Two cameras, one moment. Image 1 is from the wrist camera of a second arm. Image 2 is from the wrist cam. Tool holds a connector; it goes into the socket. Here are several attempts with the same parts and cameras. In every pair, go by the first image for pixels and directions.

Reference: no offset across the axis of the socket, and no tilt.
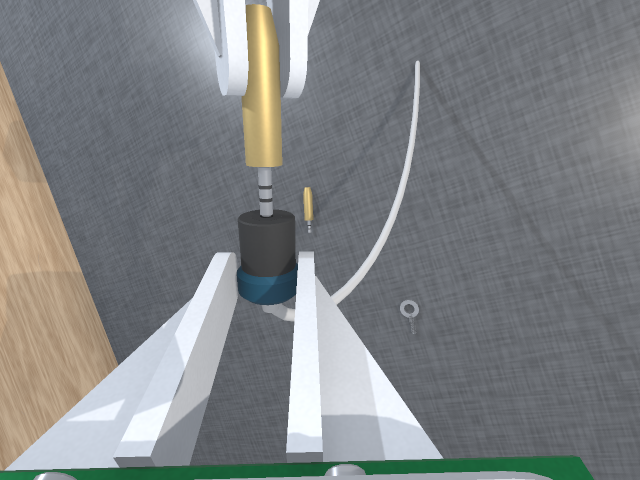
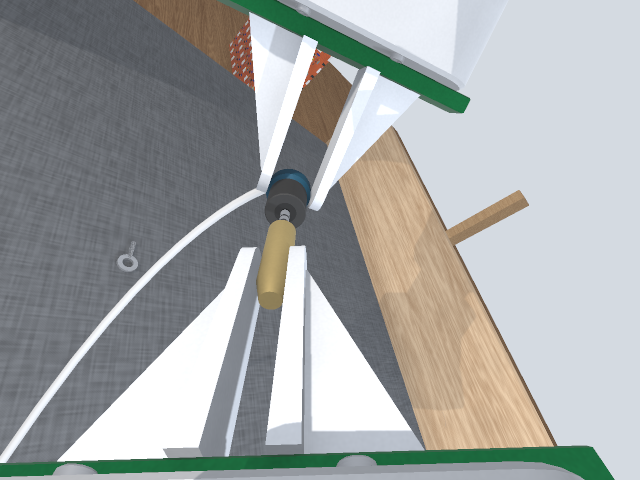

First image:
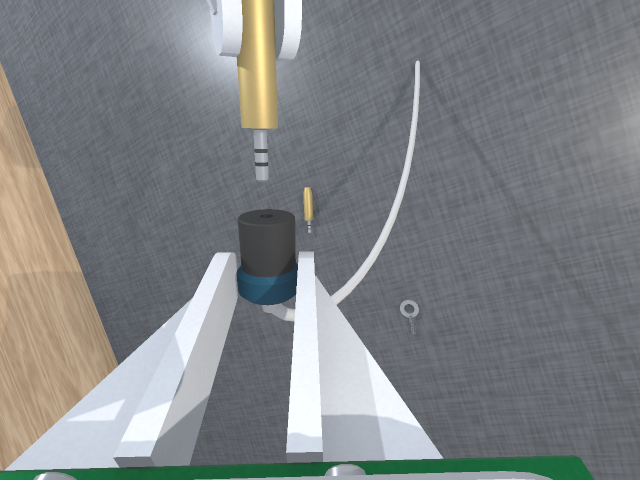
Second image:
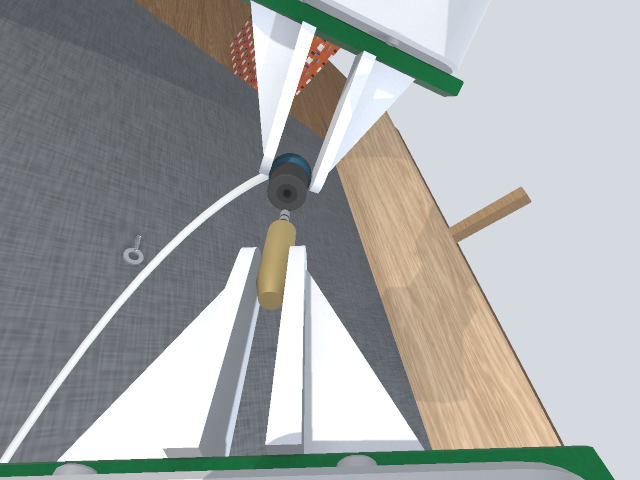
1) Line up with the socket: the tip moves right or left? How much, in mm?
Right, 0.7 mm
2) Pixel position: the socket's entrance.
(266, 216)
